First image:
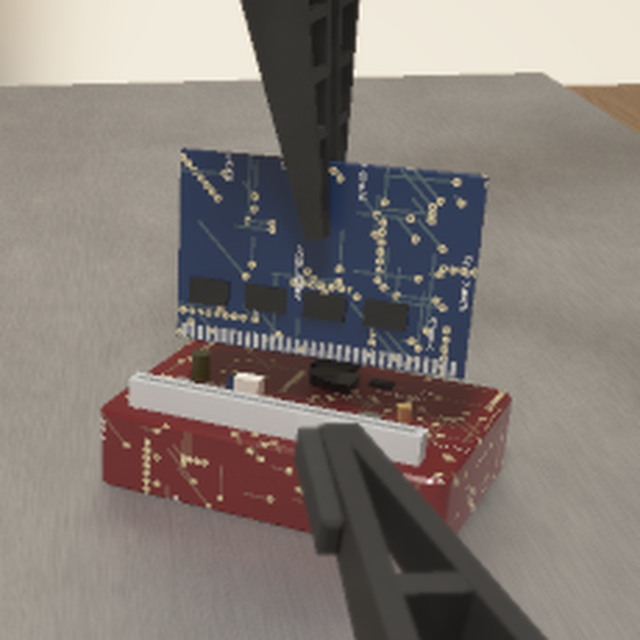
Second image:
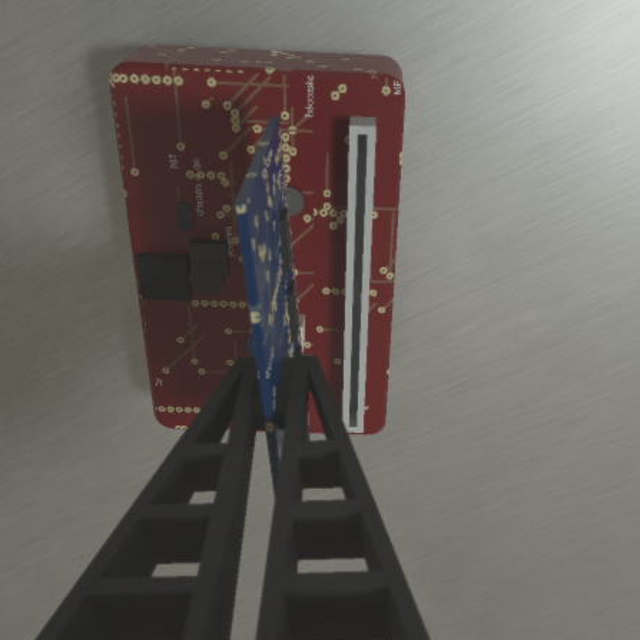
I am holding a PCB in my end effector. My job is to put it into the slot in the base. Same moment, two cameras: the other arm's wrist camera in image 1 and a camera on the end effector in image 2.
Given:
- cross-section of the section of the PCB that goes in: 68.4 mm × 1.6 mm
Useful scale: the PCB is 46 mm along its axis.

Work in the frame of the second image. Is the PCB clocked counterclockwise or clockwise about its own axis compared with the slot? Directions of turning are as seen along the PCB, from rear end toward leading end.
Counterclockwise

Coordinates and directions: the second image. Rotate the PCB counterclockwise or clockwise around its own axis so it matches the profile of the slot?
Clockwise

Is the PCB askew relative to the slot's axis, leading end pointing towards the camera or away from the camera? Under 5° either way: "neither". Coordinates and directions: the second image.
neither

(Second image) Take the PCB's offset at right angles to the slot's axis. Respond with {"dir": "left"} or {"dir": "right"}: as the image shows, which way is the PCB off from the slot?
{"dir": "left"}

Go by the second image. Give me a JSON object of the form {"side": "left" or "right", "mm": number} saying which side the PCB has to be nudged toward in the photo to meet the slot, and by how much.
{"side": "right", "mm": 13.5}

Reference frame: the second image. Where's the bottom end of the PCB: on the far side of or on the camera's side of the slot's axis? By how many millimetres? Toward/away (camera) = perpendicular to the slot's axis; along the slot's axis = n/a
Camera's side, 3.7 mm

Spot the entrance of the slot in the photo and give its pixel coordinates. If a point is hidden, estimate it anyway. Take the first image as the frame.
(271, 402)

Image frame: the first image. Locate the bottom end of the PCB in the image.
(314, 356)

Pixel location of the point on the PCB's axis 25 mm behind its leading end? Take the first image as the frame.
(321, 253)

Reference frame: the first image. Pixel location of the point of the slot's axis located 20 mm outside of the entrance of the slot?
(275, 321)

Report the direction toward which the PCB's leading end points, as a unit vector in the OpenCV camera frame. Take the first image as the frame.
[0.03, 0.88, 0.47]

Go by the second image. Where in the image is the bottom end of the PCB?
(292, 289)

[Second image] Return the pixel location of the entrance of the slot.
(357, 297)

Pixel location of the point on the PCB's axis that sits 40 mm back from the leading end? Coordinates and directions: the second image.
(272, 398)

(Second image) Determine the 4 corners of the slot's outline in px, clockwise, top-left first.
(357, 139), (367, 140), (357, 423), (348, 423)

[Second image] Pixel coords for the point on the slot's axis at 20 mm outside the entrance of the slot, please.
(355, 343)

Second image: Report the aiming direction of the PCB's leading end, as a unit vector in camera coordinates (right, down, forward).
[-0.01, -0.54, 0.84]

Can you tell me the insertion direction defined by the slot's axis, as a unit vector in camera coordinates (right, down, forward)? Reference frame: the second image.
[-0.01, -0.55, 0.84]

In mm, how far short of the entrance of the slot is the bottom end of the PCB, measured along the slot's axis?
7.7 mm

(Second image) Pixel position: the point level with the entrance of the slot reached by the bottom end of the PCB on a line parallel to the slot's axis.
(295, 273)

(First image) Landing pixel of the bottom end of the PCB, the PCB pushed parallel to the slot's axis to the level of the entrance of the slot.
(312, 387)

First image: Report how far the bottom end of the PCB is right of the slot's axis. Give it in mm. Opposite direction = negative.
+9.2
